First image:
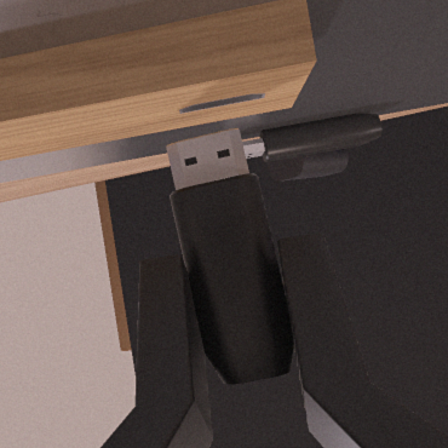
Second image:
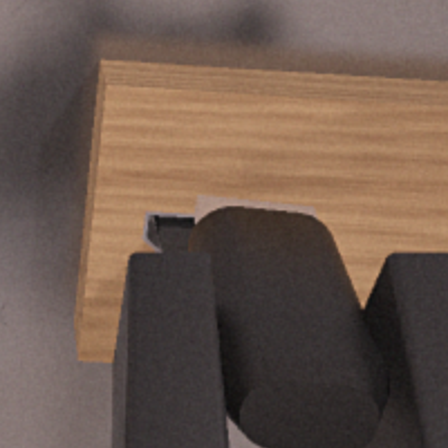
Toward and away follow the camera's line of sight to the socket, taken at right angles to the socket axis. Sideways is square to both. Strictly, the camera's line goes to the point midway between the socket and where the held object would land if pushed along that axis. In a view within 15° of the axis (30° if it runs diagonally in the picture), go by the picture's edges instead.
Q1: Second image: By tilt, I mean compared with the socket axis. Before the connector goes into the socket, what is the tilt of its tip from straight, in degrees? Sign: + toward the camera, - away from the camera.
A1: -1.9°
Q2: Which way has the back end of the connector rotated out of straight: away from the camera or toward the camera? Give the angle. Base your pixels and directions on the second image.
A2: Toward the camera, 1.9°
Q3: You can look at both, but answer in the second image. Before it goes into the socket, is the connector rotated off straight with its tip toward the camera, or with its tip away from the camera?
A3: It's rotated with its tip away from the camera.
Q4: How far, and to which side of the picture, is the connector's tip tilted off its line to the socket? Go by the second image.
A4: 2.9° to the right
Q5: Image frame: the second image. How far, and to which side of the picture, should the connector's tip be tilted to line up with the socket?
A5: 2.9° to the left
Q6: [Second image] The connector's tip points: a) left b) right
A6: b
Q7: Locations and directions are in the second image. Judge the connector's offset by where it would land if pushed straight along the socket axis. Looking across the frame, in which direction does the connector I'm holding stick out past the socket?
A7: To the right.
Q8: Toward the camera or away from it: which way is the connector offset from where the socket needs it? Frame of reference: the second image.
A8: Toward
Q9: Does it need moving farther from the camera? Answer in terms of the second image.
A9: Yes.
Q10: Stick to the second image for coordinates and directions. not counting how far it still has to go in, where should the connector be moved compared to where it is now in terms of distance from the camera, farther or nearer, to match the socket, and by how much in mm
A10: farther, 2.7 mm
